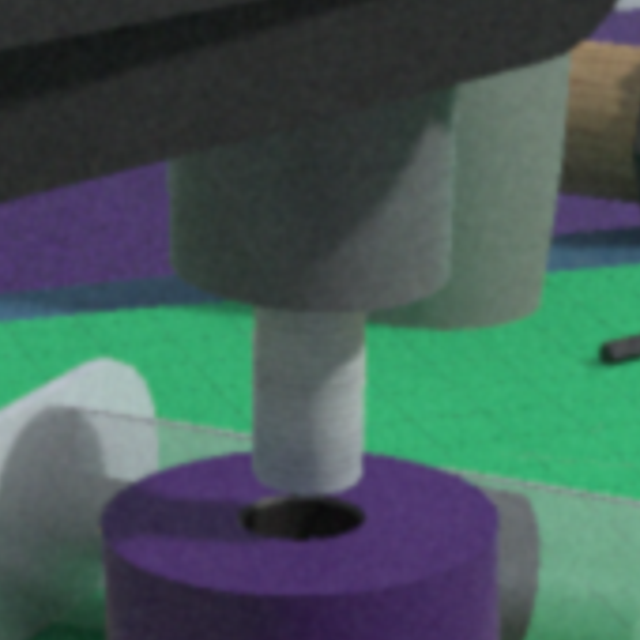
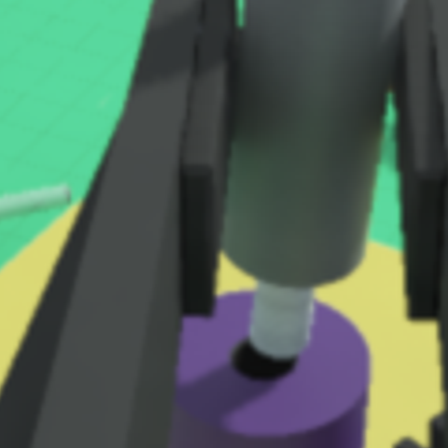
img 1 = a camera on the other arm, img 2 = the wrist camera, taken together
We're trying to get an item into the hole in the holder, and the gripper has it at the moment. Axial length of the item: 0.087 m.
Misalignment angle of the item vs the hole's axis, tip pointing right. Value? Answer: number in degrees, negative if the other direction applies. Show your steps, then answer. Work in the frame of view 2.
Tip at (279, 337)
30 mm back along its center line: (317, 43)
If it were straight, that would be at (295, 41)
The difference has a component of 22.5 px right
At about 12.42 px/mm, that's 22.5 / 12.42 = 1.8 mm
Its top leans asin(1.8 / 30) = 3° that way, so its tip points left
Answer: -3

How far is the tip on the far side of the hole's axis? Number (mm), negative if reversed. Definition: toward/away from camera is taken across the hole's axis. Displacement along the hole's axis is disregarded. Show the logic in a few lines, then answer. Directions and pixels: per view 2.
View 2: tip at (279, 337), hole at (263, 357)
View 1: tip at (307, 473), hole at (301, 517)
Let g be the gap along the axis, d the offset away from view 2's camera, and s the offset to the right in view 2
s ≈ 1.3 mm
In view 2 it looks 1.7 mm out along the axis: 0.76 g + 0.65 d = 1.7
In view 1 it looks 0.3 mm across the axis (right is positive): 0.79 d + 0.61 s = 0.3
Solving: g = 2.8 mm, d = -0.6 mm
Answer: -0.6
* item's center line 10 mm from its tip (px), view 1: (310, 274)
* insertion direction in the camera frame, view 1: [-0.05, 0.89, 0.45]
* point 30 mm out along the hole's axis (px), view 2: (278, 66)
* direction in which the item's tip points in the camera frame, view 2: [-0.12, 0.90, 0.41]
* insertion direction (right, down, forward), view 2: [-0.06, 0.91, 0.41]
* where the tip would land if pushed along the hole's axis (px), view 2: (277, 362)
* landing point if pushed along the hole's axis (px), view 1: (308, 527)

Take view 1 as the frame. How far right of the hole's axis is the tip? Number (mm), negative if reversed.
+0.3
